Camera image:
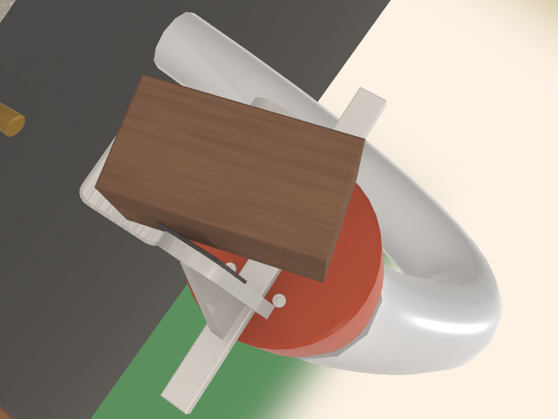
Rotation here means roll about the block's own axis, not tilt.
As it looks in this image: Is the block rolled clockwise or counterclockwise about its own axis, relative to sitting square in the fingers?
Counterclockwise
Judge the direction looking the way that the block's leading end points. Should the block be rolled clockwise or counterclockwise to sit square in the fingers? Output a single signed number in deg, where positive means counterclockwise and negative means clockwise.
+15
